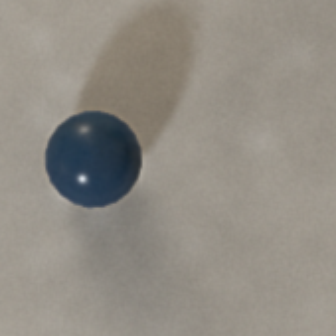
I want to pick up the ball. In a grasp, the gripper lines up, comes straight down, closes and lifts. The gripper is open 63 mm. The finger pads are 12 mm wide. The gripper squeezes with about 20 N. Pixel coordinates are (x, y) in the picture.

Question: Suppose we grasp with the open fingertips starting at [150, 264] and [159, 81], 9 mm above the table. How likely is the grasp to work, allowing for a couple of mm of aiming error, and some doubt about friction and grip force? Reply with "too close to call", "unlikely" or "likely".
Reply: unlikely
